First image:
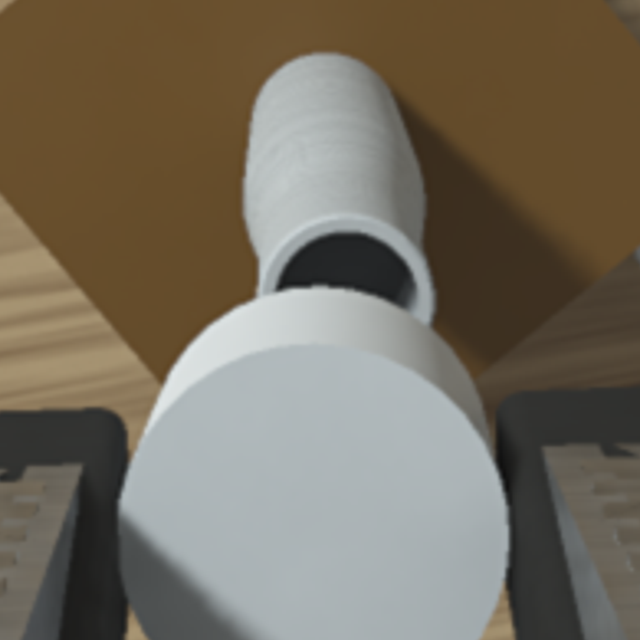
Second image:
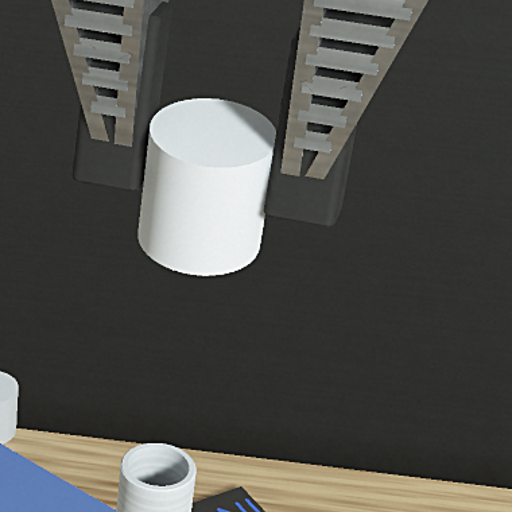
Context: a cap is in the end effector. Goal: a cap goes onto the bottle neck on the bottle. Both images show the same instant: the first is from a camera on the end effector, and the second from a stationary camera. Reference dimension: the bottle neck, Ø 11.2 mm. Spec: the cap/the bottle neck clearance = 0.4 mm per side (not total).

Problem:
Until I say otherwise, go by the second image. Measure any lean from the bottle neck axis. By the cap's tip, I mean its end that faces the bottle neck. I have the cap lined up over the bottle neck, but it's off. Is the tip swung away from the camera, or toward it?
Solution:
Away from the camera.
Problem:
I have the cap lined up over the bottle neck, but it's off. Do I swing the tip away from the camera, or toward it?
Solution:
Toward the camera.
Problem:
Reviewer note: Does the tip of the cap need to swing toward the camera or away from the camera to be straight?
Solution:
The tip needs to swing 2° toward the camera.
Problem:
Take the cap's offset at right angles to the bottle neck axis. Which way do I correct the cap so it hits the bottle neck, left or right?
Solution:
left
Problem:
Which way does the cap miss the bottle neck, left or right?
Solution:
right
